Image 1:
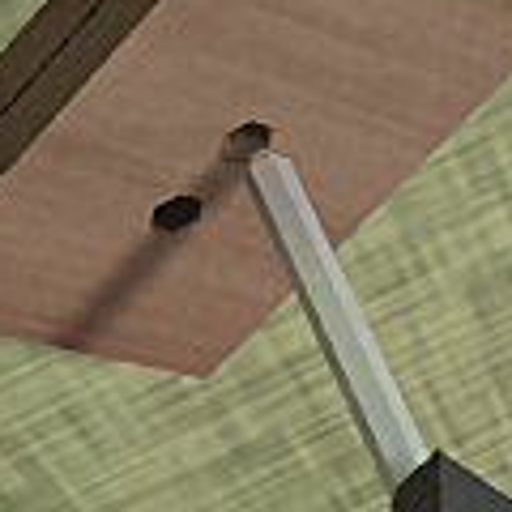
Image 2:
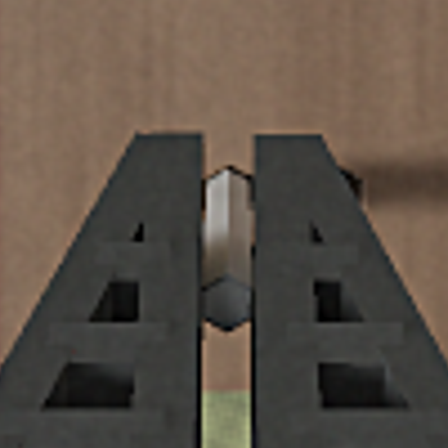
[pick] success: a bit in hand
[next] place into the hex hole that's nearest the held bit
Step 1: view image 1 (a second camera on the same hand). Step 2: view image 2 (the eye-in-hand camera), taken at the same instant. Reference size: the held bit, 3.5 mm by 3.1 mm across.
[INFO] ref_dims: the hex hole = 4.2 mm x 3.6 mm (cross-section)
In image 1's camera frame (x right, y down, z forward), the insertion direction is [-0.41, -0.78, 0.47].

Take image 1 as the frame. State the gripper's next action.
It's lined up and straight, so guide it straight in.
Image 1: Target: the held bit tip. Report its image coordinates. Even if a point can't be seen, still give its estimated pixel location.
(265, 167)
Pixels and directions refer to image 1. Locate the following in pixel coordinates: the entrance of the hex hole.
(245, 143)
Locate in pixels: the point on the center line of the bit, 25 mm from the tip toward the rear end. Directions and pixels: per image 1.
(395, 445)
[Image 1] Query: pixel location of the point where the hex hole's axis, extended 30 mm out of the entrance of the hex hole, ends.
(401, 476)
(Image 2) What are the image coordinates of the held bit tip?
(227, 192)
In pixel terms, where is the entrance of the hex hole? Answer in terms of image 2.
(231, 194)
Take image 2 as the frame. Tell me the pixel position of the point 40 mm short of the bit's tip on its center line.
(227, 286)
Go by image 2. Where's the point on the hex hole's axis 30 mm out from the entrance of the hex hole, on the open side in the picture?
(231, 260)
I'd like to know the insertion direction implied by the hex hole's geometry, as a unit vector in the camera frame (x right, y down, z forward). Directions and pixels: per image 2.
[-0.05, -0.10, 0.99]
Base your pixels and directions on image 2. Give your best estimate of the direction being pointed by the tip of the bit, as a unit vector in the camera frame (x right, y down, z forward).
[-0.05, -0.10, 0.99]
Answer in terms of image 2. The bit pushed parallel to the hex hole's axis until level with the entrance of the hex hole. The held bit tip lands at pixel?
(227, 187)
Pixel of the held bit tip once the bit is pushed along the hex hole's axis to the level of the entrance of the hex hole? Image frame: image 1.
(253, 142)
